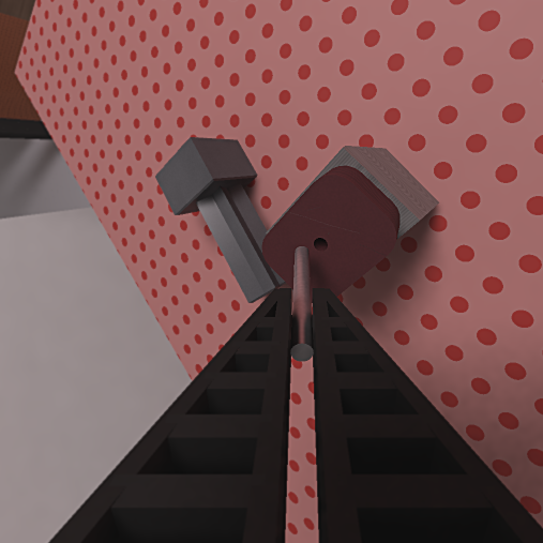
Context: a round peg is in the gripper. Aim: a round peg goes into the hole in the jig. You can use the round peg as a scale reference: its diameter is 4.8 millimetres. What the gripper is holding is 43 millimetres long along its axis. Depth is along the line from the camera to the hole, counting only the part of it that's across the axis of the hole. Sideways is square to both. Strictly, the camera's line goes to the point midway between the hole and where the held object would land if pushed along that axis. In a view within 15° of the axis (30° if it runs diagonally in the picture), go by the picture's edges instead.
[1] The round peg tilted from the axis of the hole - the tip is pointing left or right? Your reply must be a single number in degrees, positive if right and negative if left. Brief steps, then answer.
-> Tip at (302, 252)
30 mm back along its center line: (302, 311)
If it were straight, that would be at (260, 303)
The difference has a component of 37.8 px right
At about 4.11 px/mm, that's 37.8 / 4.11 = 9.2 mm
Its rear end leans asin(9.2 / 30) = 18° that way, so its tip points left
So: -18
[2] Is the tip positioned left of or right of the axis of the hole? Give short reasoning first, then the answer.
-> Tip at (302, 252), hole at (320, 244)
Gap along the axis ≈ 8.5 mm
Pushed straight in, it lands at (310, 242)
Its miss has a component of 9.5 px left
Scale that way ≈ 2.87 px/mm
Offset = 9.5 / 2.87 = 3.3 mm
So: left
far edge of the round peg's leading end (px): (298, 258)
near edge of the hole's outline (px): (324, 239)
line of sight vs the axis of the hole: 30 degrees
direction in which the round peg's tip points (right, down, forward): [0.00, -0.33, 0.94]
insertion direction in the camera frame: [0.34, -0.28, 0.90]
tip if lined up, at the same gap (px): (313, 254)
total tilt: 20 degrees
